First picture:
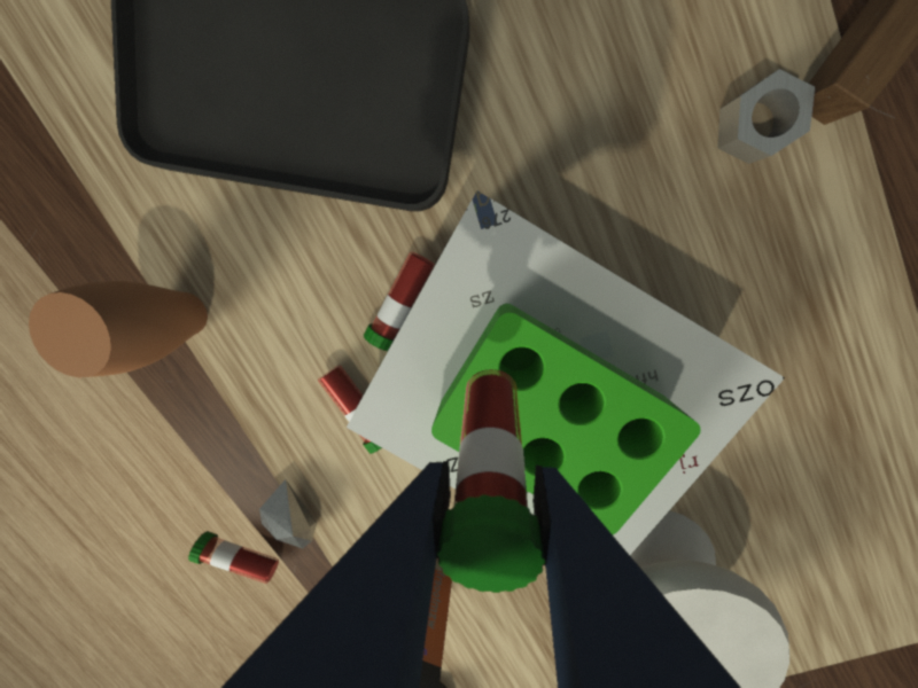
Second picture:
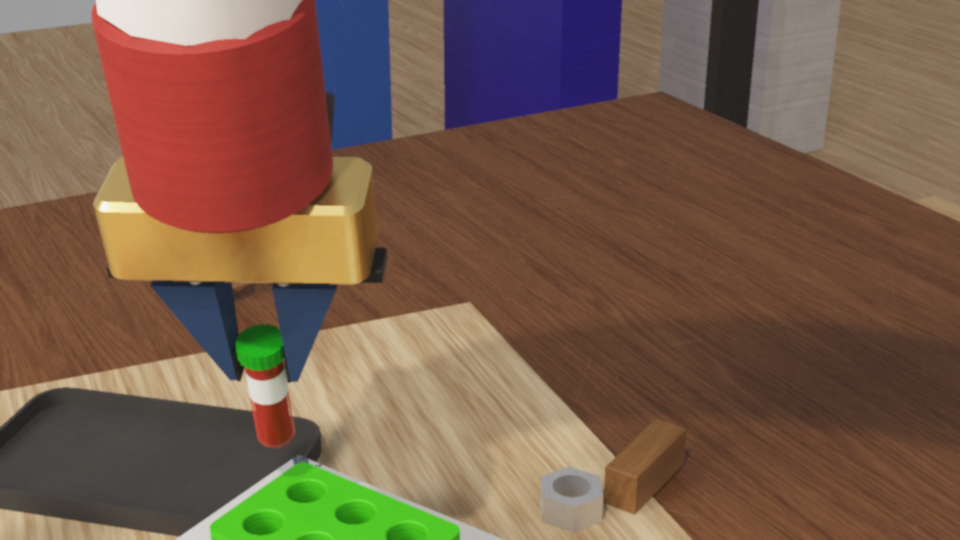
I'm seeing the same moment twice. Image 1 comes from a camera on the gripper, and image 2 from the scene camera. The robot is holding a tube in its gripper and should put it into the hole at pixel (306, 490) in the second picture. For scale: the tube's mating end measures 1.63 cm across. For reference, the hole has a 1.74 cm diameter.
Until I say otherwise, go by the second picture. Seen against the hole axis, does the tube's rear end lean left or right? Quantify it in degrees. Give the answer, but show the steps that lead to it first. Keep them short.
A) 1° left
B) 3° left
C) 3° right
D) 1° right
Tip at [276, 435]
50 mm back along its center line: [262, 353]
If it were straight, that would be at [268, 334]
The difference has a component of 7.3 px left
At about 2.44 px/mm, that's 7.3 / 2.44 = 3.0 mm
Its rear end leans asin(3.0 / 50) = 3° that way, so its tip points right
Answer: B
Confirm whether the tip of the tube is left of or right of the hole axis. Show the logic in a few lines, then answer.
Tip at [276, 435], hole at [306, 490]
Gap along the axis ≈ 27.6 mm
Pushed straight in, it lands at [280, 488]
Its miss has a component of 25.5 px left
Scale that way ≈ 2.27 px/mm
Offset = 25.5 / 2.27 = 11.2 mm
Answer: left
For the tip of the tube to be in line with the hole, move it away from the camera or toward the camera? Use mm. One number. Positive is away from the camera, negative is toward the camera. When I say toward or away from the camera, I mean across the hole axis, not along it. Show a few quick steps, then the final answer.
The second picture: tip at [276, 435], hole at [306, 490]
The first picture: tip at [491, 389], hole at [521, 368]
Let g be the gap along the axis, d the offset away from the second picture's camera, and s the offset to the right in the second picture
s ≈ -11.2 mm
In the second picture it looks 24.9 mm out along the axis: 0.82 g + 0.57 d + 0.01 s = 24.9
In the first picture it looks 4.0 mm out along the axis: 0.3 g - 0.95 d + 0.04 s = 4.0
Solving: g = 27.7 mm, d = 4.1 mm
Answer: -4.1
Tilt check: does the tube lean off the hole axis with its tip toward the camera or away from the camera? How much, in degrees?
away, 15°
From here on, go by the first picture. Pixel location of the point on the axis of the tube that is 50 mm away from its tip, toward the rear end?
[490, 529]
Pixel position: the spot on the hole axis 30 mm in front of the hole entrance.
[528, 396]
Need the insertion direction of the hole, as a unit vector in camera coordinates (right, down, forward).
[0.08, -0.23, 0.97]
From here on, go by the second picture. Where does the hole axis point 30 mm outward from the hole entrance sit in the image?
[302, 433]
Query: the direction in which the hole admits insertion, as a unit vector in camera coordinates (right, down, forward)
[0.00, 0.91, 0.43]
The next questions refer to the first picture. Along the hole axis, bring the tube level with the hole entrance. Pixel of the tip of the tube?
[491, 364]
